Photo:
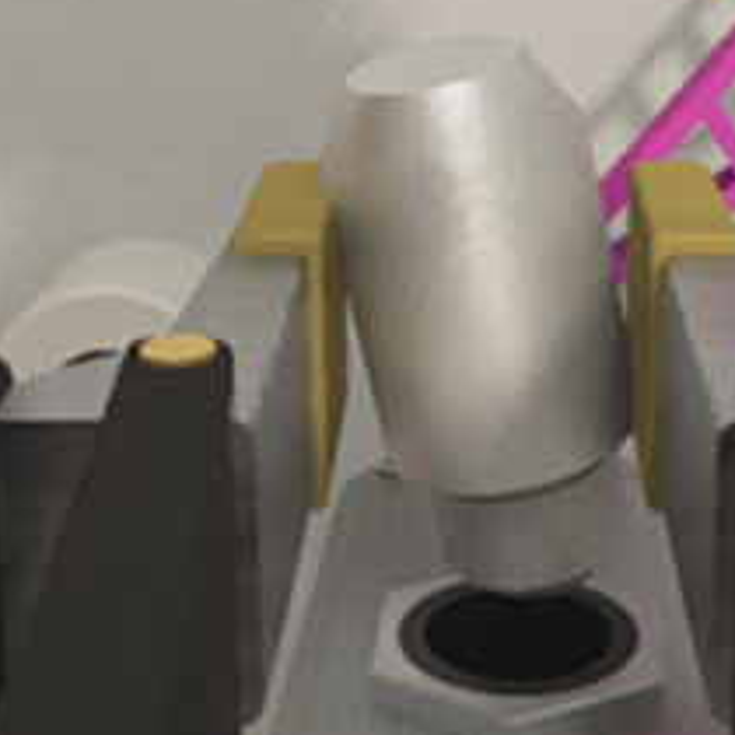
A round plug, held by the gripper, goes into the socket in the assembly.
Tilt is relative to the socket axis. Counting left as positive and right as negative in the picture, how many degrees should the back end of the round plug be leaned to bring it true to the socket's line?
-11°

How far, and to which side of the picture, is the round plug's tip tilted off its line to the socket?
11° to the right

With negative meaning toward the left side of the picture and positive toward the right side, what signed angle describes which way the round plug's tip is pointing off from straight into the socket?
+11°

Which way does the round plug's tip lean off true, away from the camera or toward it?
Away

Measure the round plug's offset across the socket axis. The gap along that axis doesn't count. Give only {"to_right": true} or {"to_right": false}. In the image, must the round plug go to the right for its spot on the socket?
{"to_right": false}

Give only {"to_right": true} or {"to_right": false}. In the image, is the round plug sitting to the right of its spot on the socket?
{"to_right": true}

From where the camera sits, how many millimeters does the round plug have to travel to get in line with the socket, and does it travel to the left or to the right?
2.3 mm, to the left
